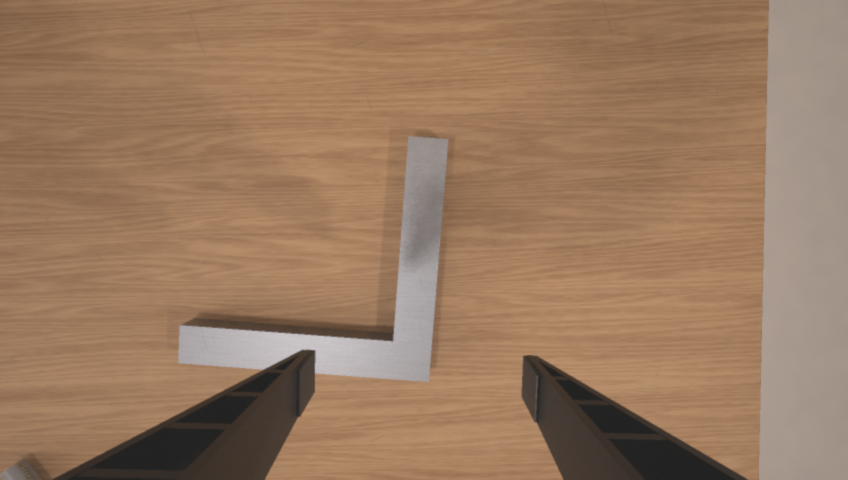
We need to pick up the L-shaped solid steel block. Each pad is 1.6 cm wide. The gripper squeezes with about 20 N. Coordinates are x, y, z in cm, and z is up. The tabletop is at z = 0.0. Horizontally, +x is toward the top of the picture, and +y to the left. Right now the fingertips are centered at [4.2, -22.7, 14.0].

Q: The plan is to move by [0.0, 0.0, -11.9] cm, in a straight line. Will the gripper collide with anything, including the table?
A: No.
